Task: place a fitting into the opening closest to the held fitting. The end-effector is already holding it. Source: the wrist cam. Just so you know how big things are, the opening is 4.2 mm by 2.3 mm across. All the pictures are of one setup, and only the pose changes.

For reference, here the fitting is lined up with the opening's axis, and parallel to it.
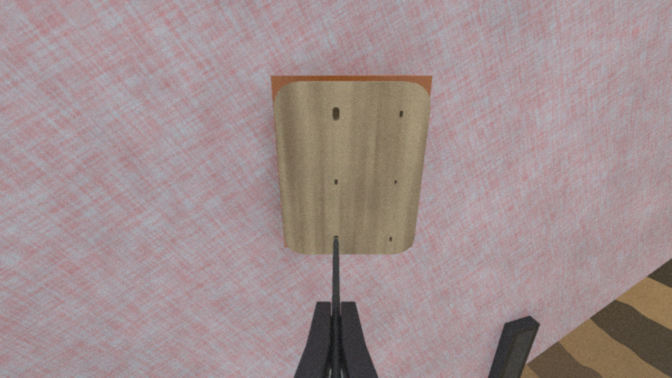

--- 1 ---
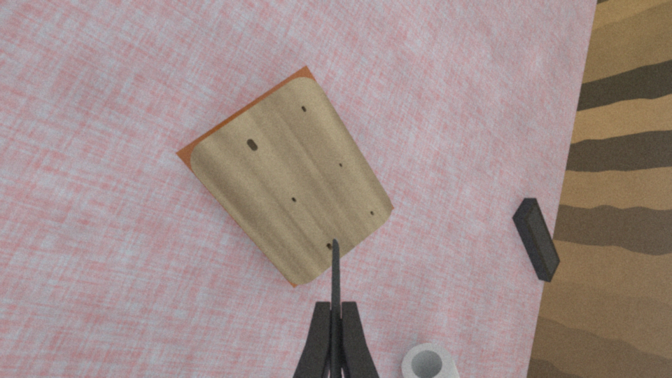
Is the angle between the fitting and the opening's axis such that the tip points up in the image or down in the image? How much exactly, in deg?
up, 11°
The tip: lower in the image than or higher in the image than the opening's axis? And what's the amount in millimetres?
higher, 3.4 mm

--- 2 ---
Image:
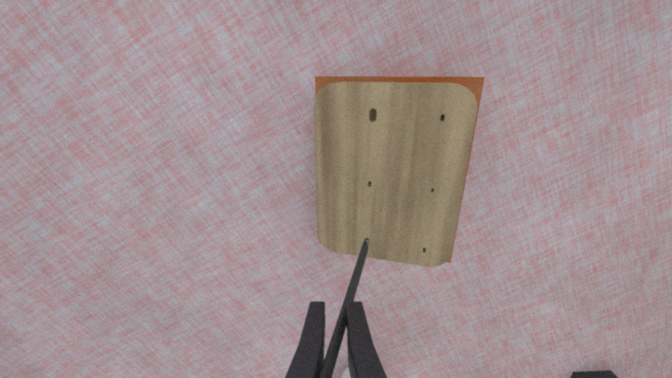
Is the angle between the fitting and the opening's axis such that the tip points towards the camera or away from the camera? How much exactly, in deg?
0°
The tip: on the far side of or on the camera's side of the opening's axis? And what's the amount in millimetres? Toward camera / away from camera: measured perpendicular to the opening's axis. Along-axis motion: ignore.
0.0 mm

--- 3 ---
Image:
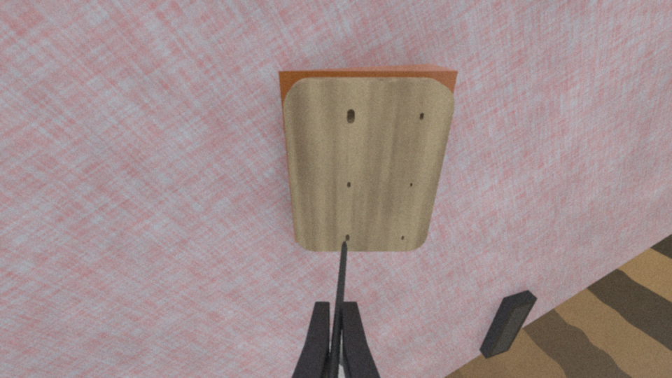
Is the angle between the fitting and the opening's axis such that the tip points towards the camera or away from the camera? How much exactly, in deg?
away, 11°
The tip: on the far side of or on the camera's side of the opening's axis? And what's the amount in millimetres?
far side, 3.0 mm

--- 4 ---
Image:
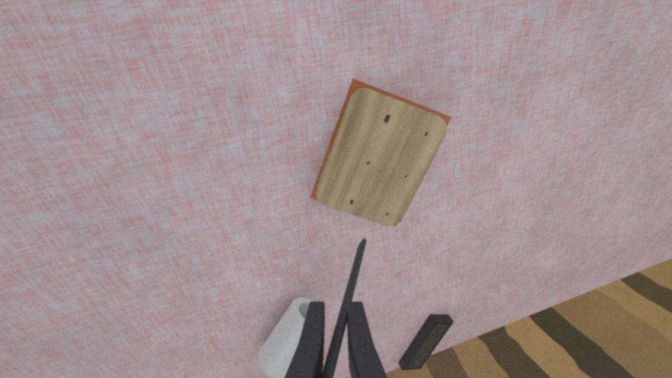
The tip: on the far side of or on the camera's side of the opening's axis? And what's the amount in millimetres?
camera's side, 8.6 mm

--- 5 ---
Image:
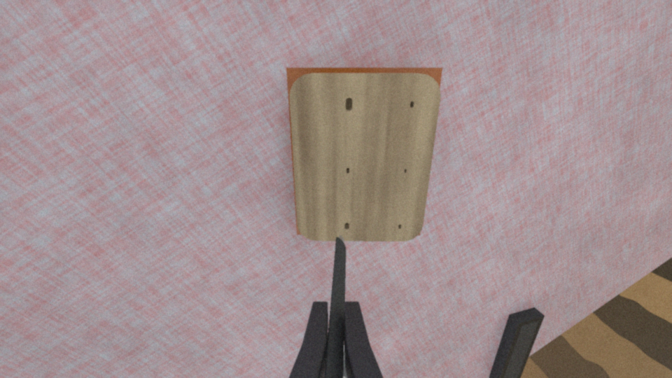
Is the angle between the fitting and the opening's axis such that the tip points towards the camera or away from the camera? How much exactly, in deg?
towards, 1°
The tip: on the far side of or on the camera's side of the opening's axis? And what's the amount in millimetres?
far side, 1.6 mm

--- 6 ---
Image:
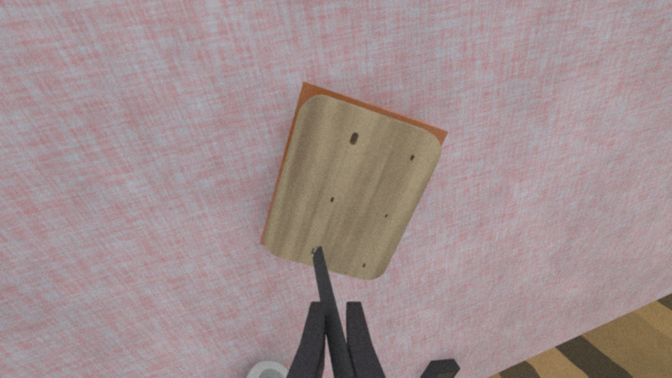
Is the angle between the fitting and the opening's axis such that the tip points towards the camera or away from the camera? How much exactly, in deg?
away, 6°
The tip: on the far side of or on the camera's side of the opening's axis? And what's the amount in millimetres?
camera's side, 3.5 mm
